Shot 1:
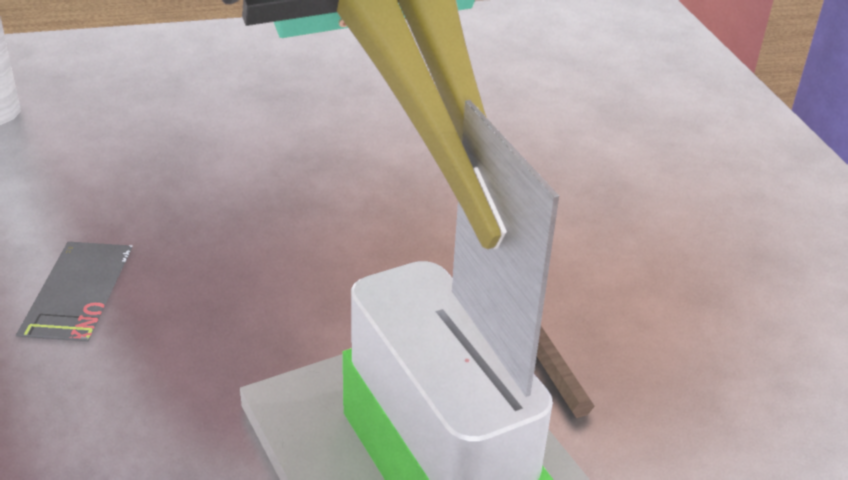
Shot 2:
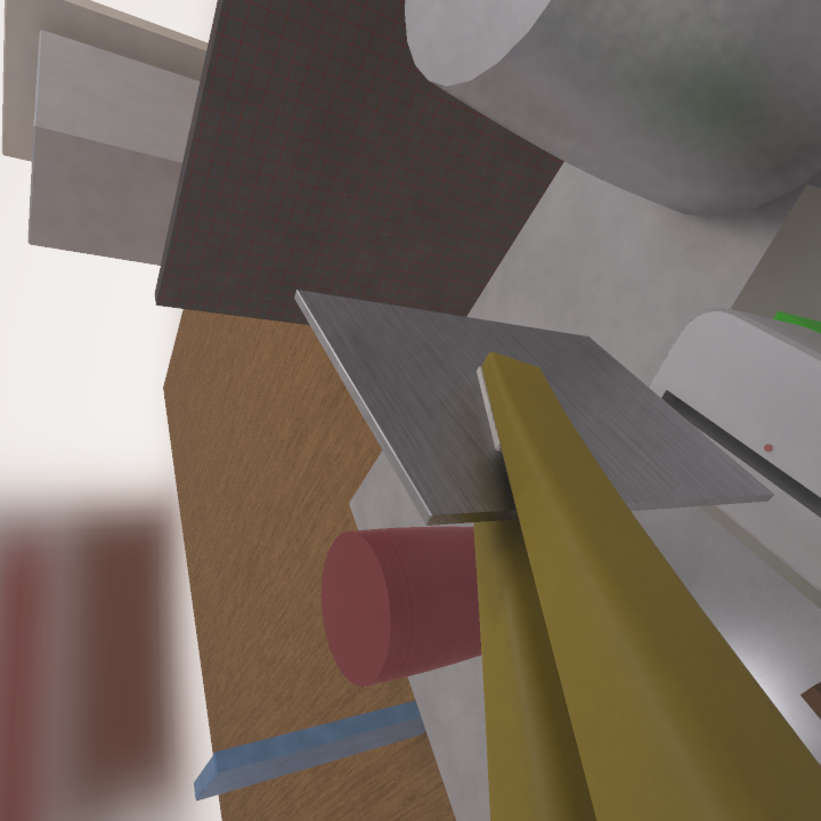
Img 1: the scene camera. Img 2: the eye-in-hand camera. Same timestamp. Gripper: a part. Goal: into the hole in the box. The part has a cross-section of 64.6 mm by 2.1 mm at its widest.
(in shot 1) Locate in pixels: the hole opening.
(476, 357)

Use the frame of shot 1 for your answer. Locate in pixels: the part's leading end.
(488, 340)

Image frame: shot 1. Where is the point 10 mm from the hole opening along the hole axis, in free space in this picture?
(478, 339)

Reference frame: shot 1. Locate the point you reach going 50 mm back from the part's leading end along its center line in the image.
(499, 239)

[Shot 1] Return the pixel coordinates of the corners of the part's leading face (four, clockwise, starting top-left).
(452, 292), (456, 291), (529, 394), (524, 396)

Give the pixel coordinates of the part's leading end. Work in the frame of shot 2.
(666, 407)

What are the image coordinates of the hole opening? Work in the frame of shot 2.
(757, 462)

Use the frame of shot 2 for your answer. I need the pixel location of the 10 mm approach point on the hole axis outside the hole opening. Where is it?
(736, 463)

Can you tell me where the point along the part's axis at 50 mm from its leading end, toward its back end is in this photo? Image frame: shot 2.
(519, 396)

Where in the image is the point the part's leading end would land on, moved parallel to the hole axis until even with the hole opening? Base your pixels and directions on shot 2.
(721, 411)

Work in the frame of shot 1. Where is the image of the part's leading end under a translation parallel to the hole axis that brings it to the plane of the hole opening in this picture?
(484, 385)

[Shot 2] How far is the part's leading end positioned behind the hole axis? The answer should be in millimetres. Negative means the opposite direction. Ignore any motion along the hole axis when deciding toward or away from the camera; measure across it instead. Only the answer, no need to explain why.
10.0

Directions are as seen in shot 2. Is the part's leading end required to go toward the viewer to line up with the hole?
Yes

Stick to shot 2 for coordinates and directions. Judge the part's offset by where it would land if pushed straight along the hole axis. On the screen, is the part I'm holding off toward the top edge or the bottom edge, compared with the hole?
top

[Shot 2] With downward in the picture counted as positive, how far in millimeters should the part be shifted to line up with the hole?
+13.4 mm

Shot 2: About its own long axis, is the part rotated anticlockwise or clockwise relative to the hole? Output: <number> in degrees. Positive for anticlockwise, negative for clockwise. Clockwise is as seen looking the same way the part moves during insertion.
-4
